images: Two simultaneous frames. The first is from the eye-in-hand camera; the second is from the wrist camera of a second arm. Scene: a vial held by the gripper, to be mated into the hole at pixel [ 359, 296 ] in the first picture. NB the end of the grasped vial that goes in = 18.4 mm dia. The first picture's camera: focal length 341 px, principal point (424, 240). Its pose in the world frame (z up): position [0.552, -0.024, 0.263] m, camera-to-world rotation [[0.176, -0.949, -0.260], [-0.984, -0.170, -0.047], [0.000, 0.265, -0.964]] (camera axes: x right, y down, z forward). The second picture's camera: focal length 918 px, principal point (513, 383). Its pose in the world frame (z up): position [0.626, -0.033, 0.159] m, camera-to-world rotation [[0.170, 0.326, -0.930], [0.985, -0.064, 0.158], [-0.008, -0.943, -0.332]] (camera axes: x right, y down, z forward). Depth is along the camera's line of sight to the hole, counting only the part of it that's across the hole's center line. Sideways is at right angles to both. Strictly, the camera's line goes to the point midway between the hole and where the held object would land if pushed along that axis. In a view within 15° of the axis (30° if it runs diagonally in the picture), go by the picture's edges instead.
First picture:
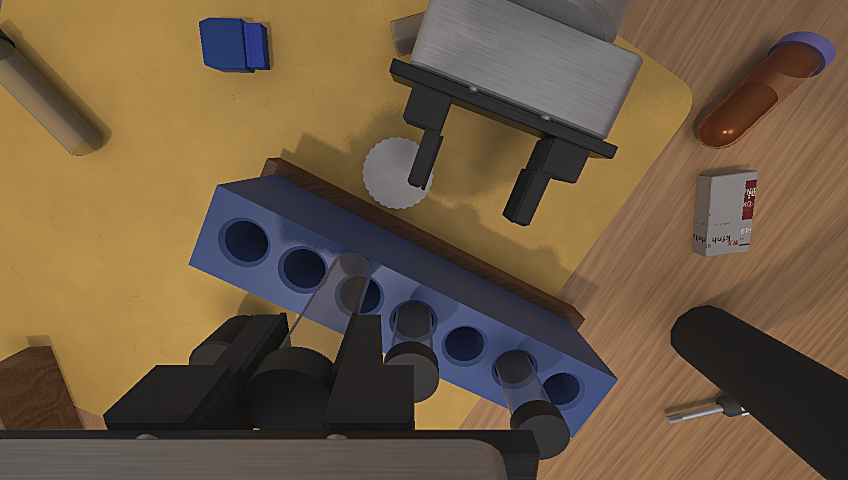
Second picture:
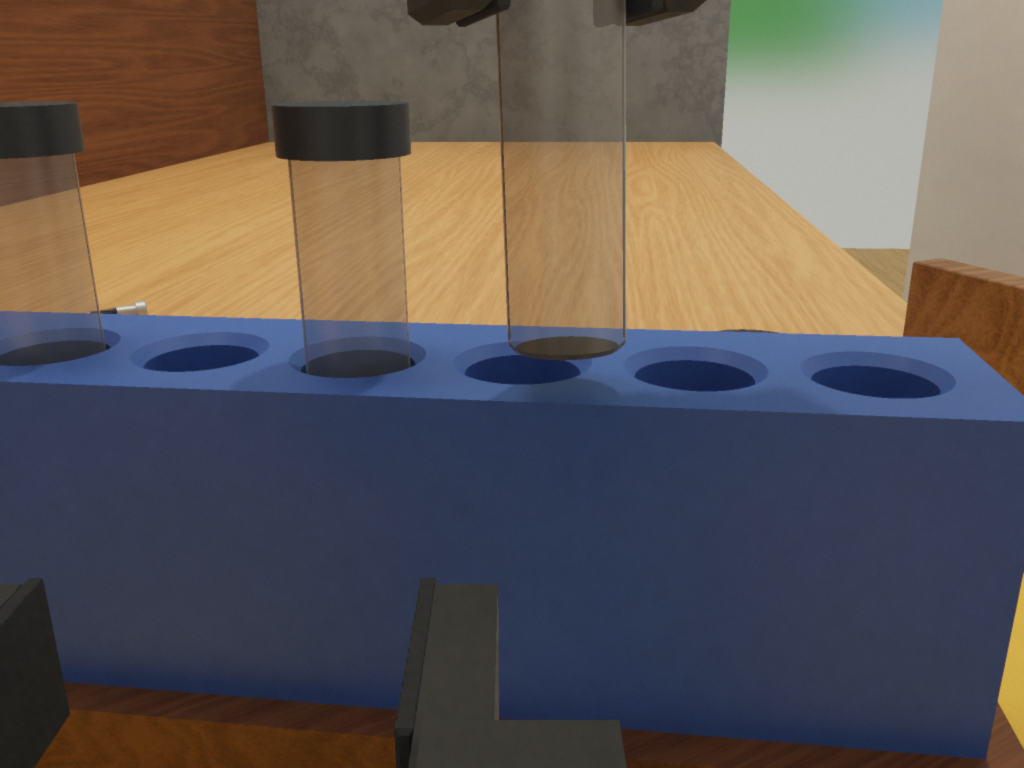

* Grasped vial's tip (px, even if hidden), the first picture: (351, 270)
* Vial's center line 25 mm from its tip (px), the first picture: (339, 297)
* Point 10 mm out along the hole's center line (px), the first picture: (355, 306)
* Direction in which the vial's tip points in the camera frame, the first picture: [0.00, -0.34, 0.94]
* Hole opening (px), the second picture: (522, 361)
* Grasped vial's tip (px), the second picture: (566, 347)
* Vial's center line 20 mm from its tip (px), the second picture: (564, 217)
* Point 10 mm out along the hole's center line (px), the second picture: (522, 305)
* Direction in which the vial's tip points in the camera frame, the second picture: [0.03, 0.96, 0.26]
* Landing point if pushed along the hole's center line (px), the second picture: (566, 390)
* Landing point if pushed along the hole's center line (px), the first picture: (355, 264)

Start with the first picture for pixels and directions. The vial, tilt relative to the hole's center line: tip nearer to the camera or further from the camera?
Nearer

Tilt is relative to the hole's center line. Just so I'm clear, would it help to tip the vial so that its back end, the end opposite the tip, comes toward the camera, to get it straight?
Yes

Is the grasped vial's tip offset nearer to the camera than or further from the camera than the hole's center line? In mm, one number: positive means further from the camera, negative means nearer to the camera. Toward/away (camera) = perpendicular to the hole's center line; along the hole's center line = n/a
-14.0

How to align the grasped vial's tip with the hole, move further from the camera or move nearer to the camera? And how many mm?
14.0 mm further

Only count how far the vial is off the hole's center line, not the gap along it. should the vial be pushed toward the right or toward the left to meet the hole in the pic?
toward the right

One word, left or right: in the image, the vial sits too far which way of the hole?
left

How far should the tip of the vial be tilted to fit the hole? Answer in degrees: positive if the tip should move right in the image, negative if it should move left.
+2°

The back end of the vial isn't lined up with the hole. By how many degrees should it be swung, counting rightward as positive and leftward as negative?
-2°
